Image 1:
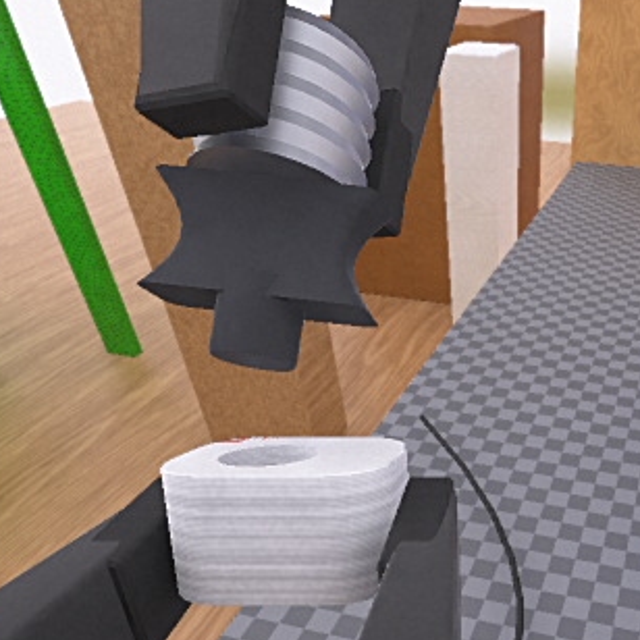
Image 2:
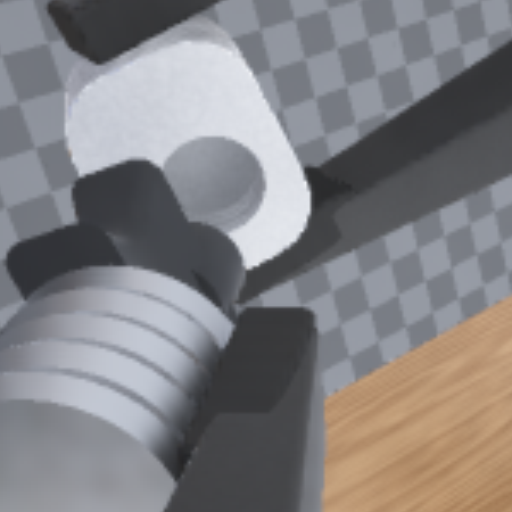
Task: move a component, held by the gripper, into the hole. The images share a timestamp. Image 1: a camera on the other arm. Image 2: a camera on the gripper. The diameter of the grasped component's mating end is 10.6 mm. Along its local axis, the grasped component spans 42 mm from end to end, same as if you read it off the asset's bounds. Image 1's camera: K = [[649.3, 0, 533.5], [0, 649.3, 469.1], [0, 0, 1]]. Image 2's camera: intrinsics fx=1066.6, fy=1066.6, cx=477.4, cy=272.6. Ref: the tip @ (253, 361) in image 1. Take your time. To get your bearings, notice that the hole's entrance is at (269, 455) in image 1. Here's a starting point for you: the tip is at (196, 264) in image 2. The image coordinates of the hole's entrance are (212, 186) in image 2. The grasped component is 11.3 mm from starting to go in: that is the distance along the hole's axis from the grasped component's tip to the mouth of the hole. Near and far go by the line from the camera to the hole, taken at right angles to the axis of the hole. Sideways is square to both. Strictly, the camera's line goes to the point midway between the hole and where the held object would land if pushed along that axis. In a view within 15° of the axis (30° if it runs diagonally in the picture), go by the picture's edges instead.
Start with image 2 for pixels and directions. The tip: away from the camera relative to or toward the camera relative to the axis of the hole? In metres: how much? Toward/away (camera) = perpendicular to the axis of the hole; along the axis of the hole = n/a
away, 0.0038 m

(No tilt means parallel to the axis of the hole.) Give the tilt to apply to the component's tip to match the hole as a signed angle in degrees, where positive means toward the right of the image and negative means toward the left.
-20°

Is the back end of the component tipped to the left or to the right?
left

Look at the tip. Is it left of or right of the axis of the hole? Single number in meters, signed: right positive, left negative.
-0.0040

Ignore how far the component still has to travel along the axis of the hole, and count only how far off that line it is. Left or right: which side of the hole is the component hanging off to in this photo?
left
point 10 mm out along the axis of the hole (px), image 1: (261, 376)
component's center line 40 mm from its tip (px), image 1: (297, 71)
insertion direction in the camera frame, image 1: [0.00, 0.97, 0.25]
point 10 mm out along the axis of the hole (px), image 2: (223, 218)
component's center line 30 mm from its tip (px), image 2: (103, 425)
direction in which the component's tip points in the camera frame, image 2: [0.02, -0.44, 0.90]
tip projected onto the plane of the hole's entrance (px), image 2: (186, 225)
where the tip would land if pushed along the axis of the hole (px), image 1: (262, 447)
